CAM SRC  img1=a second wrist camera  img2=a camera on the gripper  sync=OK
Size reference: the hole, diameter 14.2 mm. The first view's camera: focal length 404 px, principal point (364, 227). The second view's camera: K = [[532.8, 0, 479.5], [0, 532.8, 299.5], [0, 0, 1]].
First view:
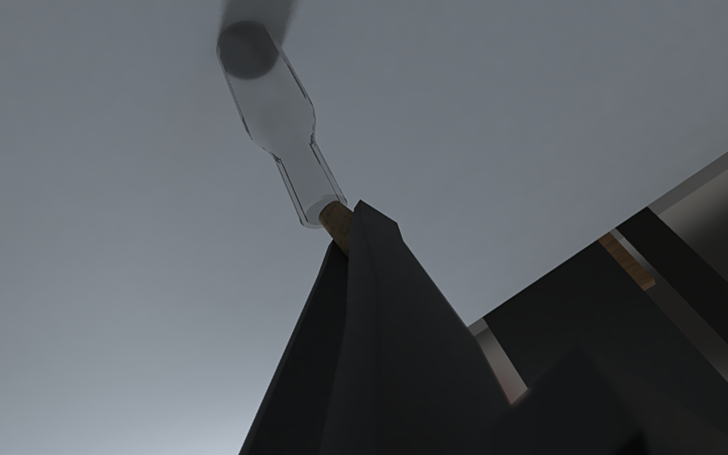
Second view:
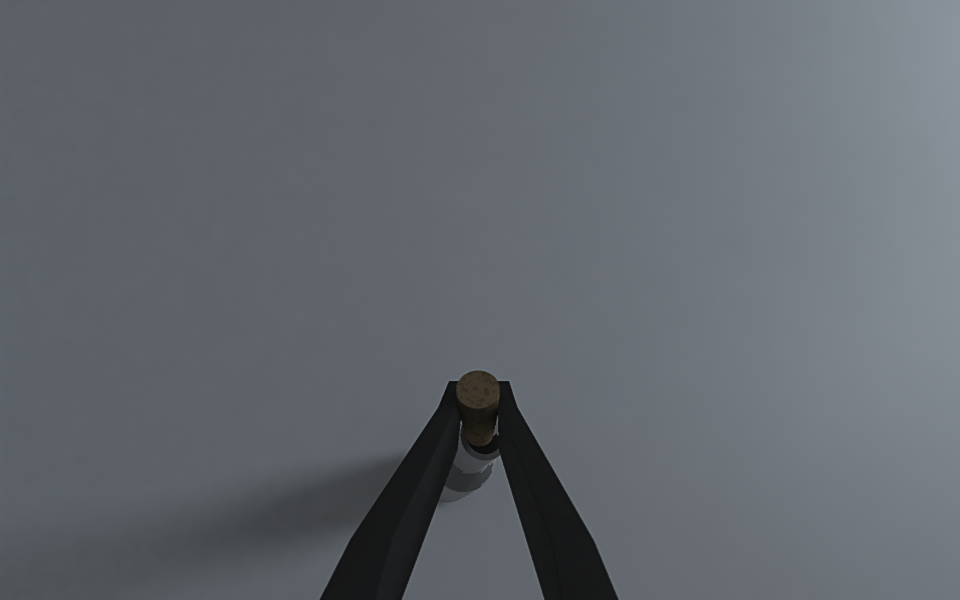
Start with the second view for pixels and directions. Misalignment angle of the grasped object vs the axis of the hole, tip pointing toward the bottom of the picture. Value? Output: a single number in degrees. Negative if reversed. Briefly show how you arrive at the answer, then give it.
Tip at (479, 433)
30 mm back along its center line: (478, 392)
If it were straight, that would be at (495, 415)
The difference has a component of 23.5 px toward the top of the picture
At about 3.04 px/mm, that's 23.5 / 3.04 = 7.7 mm
Its back end leans asin(7.7 / 30) = 15° that way, so its tip points toward the bottom of the picture
So: 15
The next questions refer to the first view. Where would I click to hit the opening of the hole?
(323, 212)
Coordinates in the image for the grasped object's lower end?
(329, 211)
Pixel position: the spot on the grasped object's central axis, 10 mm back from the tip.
(347, 229)
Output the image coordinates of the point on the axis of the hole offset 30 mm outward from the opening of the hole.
(355, 279)
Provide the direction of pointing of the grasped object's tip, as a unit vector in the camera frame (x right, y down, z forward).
[-0.66, -0.63, 0.39]
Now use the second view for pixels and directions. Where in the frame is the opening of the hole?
(484, 434)
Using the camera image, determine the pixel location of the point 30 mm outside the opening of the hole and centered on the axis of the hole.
(501, 417)
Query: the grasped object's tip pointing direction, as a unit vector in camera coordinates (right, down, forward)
[0.02, 0.64, 0.77]
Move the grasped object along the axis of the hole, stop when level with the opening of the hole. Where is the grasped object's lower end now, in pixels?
(478, 434)
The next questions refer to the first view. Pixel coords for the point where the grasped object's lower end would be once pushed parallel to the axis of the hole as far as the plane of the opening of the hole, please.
(327, 208)
